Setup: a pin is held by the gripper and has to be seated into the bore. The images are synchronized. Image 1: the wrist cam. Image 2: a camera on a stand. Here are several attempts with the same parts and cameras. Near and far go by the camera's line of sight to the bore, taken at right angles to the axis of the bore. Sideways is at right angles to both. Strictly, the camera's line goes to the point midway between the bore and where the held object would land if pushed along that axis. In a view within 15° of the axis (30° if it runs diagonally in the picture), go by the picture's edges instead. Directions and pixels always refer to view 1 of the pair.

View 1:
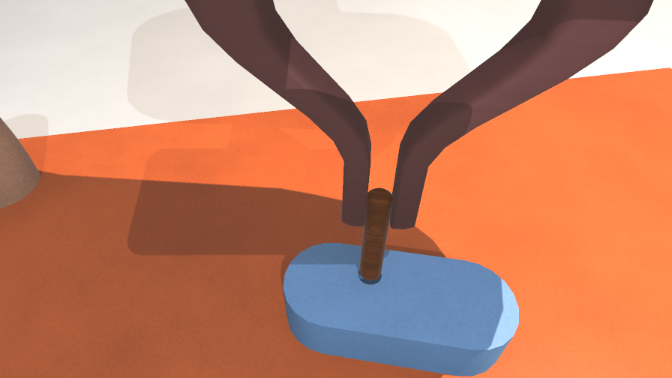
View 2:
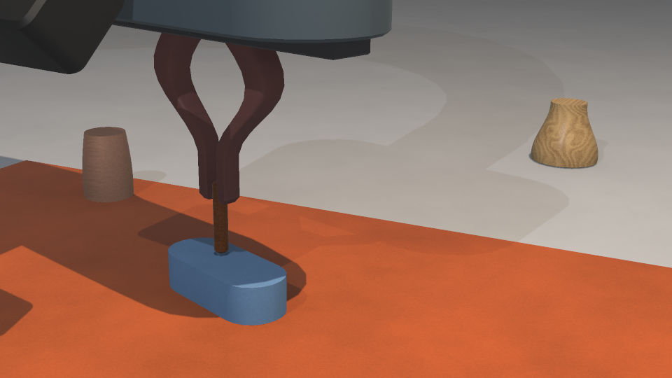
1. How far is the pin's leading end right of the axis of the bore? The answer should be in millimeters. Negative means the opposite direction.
0
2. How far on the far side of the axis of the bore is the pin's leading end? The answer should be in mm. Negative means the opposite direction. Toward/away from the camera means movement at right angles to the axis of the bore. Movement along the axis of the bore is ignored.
0
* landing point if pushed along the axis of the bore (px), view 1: [369, 274]
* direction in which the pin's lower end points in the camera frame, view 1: [-0.01, 0.72, 0.69]

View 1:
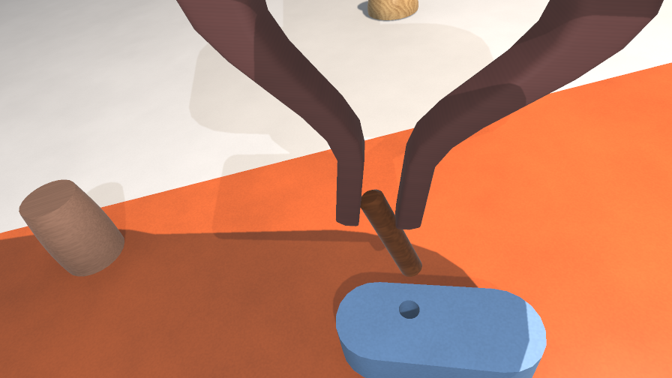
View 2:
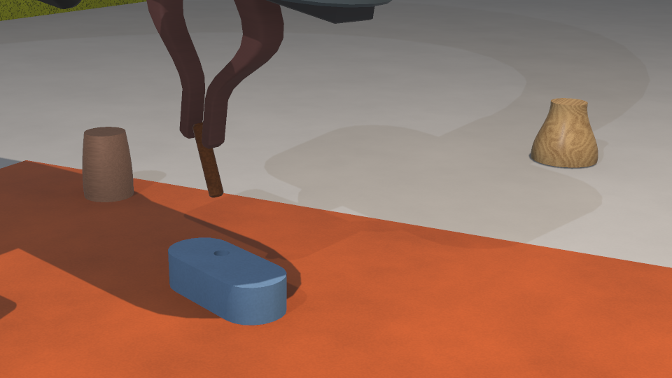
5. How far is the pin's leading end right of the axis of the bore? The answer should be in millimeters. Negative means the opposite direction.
1
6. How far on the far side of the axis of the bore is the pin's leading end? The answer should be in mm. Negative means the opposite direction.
-2
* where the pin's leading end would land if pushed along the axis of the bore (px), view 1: [413, 316]
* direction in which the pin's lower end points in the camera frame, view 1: [0.44, 0.65, 0.62]

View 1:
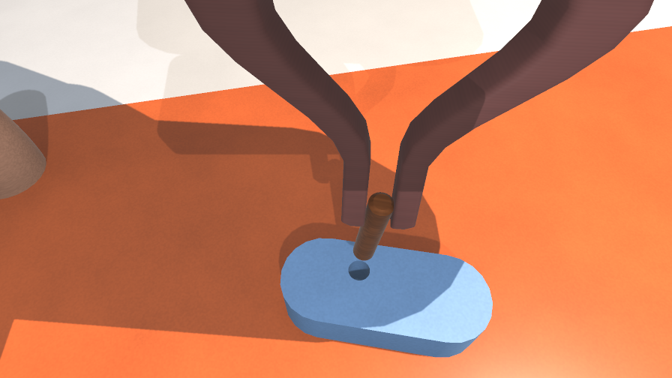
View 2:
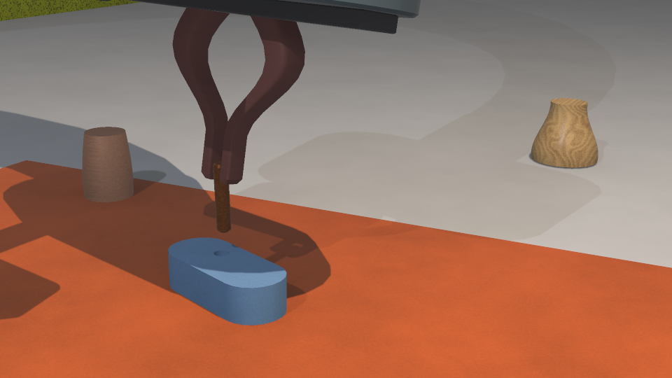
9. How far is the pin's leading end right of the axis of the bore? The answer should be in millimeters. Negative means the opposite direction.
0
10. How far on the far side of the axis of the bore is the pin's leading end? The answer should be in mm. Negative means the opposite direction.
1
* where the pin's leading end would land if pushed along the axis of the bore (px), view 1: [361, 266]
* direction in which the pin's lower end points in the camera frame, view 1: [-0.08, 0.49, 0.87]

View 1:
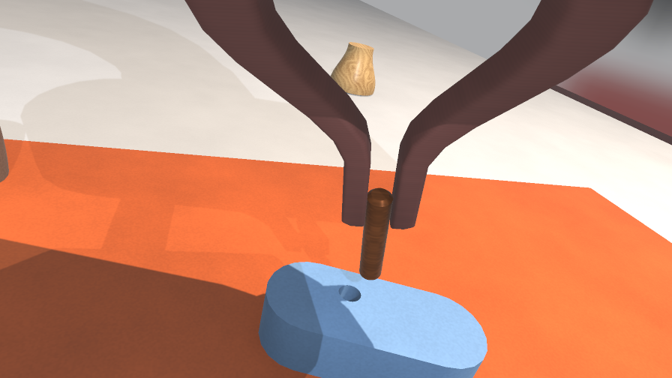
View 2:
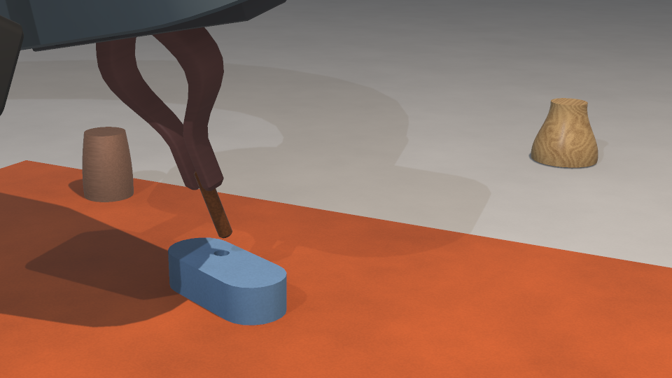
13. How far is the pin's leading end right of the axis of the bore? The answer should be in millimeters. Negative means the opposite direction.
3
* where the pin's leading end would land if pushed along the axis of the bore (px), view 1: [362, 296]
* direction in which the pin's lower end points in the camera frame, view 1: [-0.01, 0.72, 0.69]

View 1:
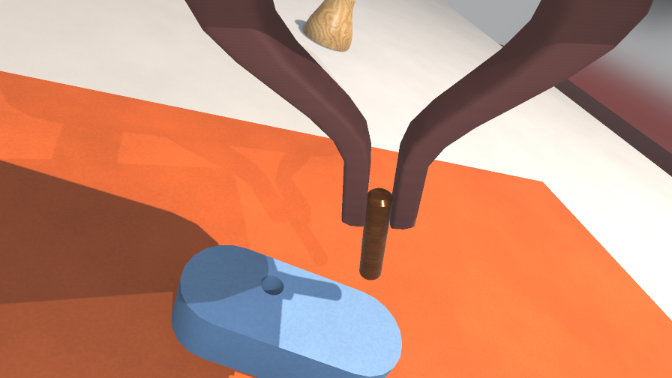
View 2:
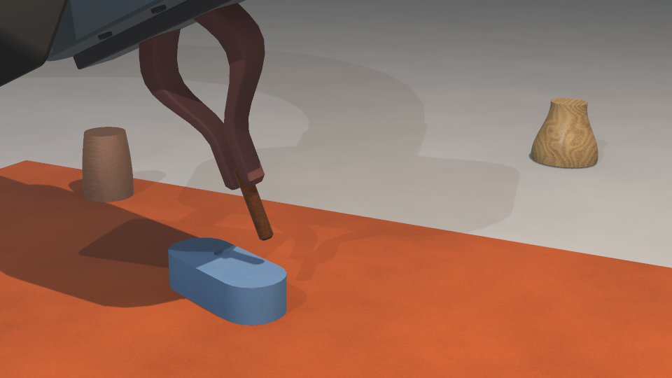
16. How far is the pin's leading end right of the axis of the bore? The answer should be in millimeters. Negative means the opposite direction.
20
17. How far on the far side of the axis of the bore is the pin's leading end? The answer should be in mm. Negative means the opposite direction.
10
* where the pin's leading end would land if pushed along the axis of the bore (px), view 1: [353, 298]
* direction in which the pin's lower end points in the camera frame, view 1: [-0.01, 0.72, 0.69]
